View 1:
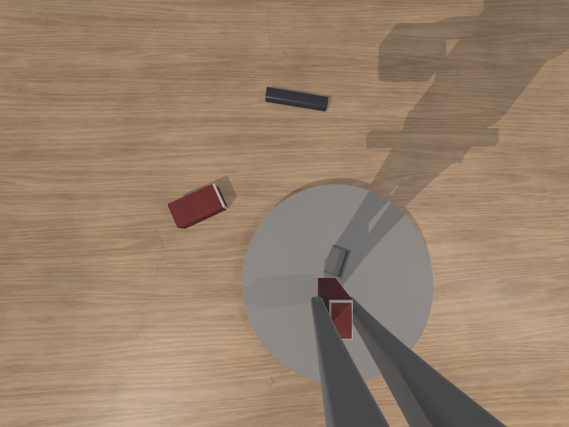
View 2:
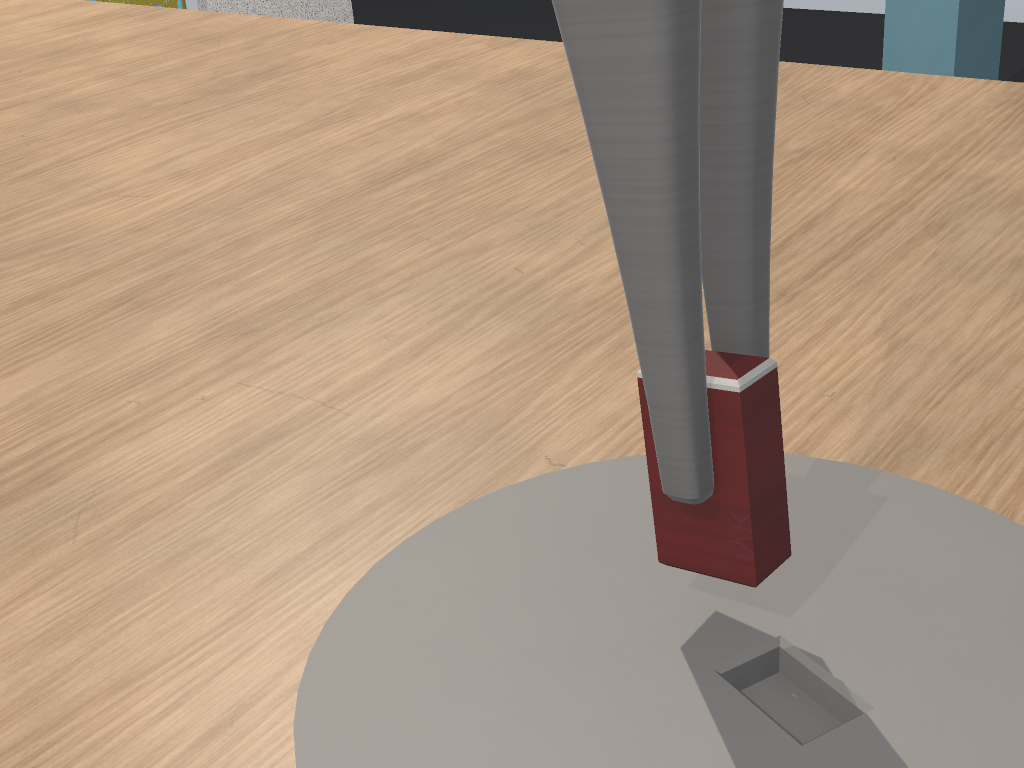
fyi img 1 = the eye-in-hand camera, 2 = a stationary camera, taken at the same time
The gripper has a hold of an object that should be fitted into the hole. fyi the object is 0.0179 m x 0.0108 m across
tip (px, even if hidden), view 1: (326, 291)
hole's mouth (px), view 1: (337, 261)
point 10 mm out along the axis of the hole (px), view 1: (341, 262)
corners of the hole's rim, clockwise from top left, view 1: (333, 245), (349, 251), (340, 277), (324, 271)
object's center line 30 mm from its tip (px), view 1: (339, 316)
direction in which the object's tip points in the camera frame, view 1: [0.00, 0.00, 1.00]
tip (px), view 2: (724, 562)
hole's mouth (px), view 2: (790, 687)
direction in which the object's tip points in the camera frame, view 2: [0.14, 0.93, 0.35]
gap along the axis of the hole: 9.6 mm
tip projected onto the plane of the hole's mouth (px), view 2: (724, 611)
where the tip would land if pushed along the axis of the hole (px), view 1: (322, 288)
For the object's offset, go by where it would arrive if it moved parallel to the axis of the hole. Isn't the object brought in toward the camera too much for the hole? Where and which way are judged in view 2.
No
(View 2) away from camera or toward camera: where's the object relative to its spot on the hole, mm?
away from camera, 17.7 mm
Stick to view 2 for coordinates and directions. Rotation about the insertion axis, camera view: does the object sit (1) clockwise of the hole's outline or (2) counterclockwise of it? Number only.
2
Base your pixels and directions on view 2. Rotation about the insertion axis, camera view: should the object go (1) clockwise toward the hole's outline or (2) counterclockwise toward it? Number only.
1
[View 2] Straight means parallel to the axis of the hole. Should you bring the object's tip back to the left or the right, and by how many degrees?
The left, 5°
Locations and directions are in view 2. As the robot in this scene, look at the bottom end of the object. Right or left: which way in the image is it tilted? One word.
right
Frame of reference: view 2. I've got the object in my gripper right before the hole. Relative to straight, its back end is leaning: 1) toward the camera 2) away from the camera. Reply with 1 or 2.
2
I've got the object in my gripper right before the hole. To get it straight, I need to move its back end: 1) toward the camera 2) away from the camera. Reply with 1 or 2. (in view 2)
1
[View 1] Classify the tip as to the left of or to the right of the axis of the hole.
left
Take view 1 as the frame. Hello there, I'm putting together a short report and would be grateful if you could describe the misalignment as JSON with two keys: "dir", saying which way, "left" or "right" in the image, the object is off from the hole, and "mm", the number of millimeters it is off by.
{"dir": "left", "mm": 10.4}
